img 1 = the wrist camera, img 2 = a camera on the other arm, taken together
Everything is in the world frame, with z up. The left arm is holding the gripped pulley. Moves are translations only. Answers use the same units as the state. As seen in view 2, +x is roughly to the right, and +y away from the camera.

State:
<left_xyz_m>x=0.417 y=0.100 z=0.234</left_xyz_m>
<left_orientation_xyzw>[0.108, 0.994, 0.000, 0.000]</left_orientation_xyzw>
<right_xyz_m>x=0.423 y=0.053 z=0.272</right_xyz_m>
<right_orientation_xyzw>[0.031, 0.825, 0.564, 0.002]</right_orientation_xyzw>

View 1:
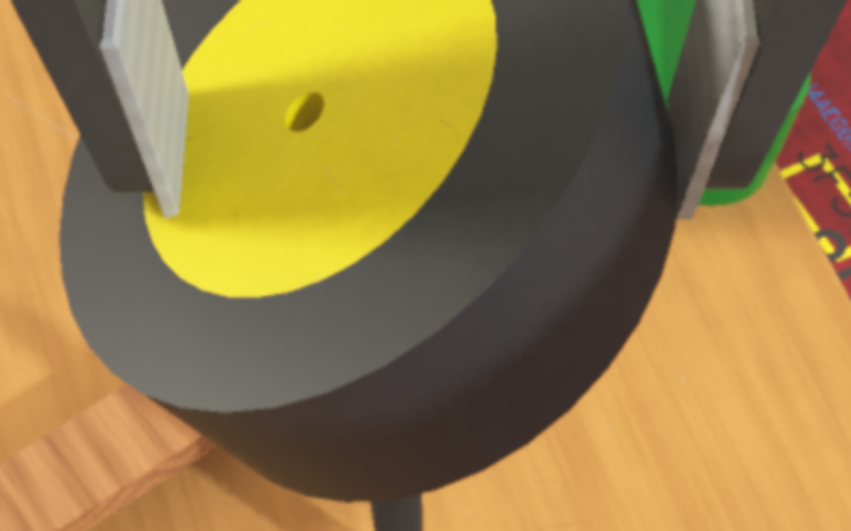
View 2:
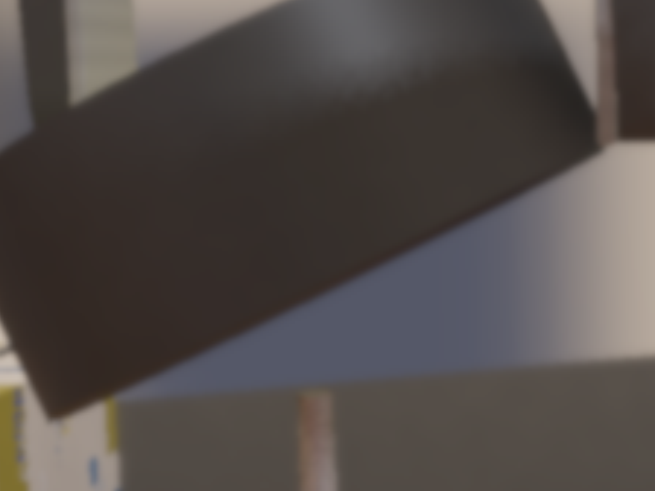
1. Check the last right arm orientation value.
[0.031, 0.825, 0.564, 0.002]
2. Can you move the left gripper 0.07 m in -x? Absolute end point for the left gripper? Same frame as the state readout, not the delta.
x=0.347 y=0.100 z=0.234
